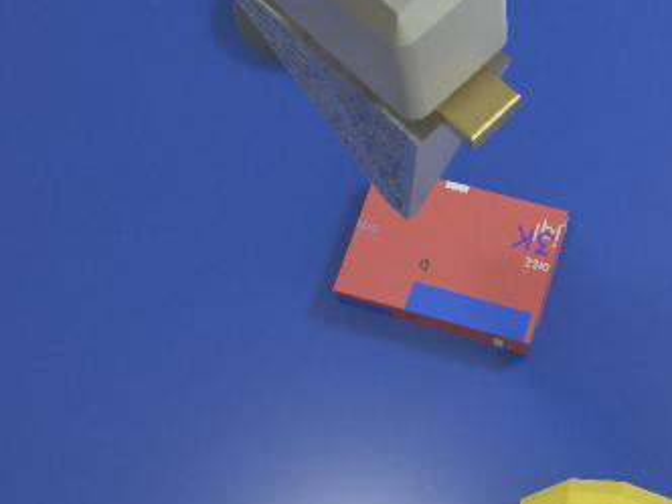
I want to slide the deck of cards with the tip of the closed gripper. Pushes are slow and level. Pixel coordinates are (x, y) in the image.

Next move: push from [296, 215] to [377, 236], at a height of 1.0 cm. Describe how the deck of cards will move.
It slides along with almost no turn.

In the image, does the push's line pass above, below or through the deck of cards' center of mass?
Through it
